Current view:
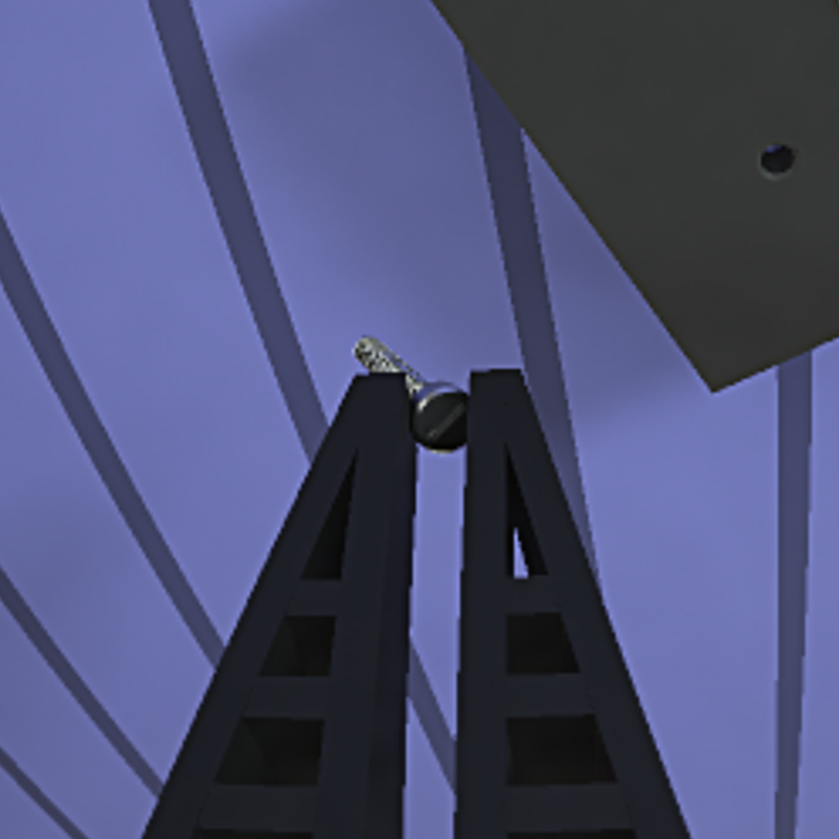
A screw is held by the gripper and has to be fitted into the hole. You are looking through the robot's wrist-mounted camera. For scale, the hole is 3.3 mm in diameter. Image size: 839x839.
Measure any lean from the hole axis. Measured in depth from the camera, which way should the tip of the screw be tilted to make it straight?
Toward the camera
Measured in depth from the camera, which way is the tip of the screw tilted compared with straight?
Away from the camera
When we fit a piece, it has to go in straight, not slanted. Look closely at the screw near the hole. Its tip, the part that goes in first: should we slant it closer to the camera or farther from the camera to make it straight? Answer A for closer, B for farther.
A
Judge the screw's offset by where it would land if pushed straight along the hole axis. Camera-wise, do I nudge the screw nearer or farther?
nearer
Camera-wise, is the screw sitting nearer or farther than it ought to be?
farther
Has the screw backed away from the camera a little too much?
Yes
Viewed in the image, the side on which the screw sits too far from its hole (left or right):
Left
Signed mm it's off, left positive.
41 mm
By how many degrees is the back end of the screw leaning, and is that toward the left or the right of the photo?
24°, toward the right.
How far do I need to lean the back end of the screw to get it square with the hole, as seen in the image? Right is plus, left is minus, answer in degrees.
-24°
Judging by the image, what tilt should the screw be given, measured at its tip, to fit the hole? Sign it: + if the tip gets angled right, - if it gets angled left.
24°
